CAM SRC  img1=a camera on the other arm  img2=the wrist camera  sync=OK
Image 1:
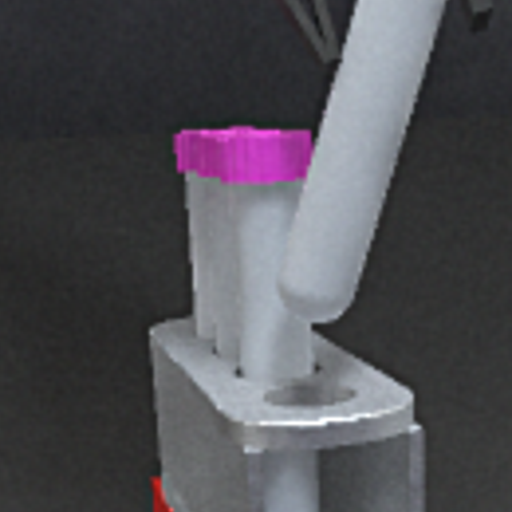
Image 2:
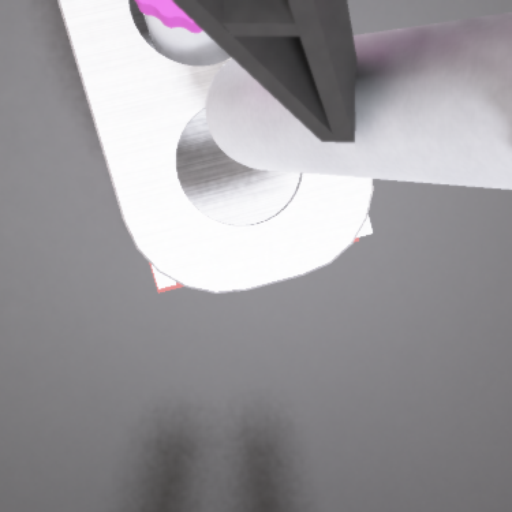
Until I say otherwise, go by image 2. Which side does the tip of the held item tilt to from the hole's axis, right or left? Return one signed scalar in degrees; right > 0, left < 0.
-19

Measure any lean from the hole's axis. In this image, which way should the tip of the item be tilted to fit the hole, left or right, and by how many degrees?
Right, 19 degrees

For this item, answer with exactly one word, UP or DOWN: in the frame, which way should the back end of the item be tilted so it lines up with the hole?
UP

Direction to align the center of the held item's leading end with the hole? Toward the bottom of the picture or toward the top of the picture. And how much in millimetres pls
7.3 mm down

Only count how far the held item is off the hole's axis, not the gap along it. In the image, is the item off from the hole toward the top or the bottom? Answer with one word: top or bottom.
top
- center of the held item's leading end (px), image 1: [305, 320]
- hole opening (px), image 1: [309, 395]
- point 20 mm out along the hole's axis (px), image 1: [304, 302]
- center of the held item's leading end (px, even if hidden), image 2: [243, 111]
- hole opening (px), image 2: [240, 162]
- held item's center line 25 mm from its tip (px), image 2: [314, 108]
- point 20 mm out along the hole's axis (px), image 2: [245, 160]
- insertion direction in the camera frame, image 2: [-0.22, -0.15, 0.96]
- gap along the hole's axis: 14.8 mm
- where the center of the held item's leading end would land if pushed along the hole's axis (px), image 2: [240, 116]
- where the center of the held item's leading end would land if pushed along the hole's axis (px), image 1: [308, 386]
